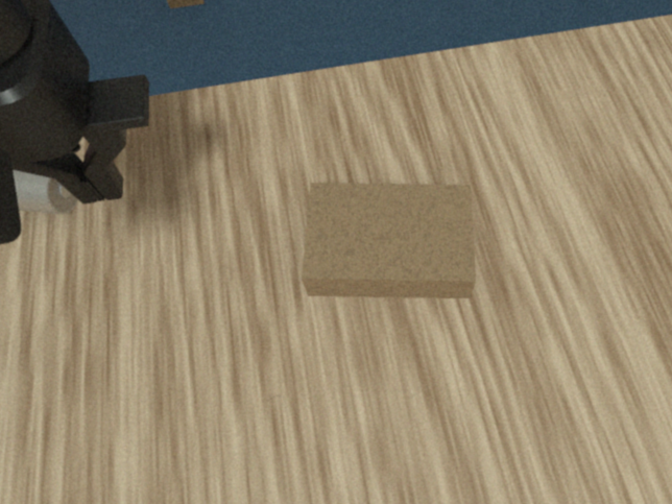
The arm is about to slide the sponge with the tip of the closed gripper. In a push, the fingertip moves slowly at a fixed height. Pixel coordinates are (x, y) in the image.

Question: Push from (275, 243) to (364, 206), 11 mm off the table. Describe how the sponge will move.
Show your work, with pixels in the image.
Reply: In the image, it goes mostly right.
The center of mass is at (389, 240).
The push's line passes above the center of mass.
Pushing right, above the center of mass, turns it clockwise.
Answer: It slides, and turns clockwise by about 25° (seen from above).
